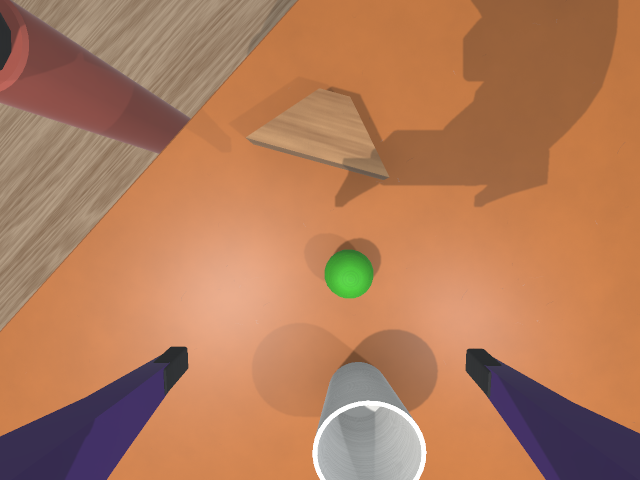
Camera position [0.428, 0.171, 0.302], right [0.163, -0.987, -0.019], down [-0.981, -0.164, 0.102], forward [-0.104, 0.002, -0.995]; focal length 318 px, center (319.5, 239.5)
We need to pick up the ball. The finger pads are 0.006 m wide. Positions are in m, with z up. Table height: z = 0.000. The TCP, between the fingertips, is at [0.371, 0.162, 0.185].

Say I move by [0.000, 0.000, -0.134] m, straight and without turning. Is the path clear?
Yes.

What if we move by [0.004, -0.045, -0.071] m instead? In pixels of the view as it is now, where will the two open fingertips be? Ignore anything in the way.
[313, 307] and [489, 308]

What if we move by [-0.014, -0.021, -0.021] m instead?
[251, 372] and [485, 374]

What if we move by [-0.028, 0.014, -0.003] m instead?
[148, 414] and [412, 417]

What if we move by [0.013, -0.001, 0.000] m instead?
[194, 326] and [474, 327]
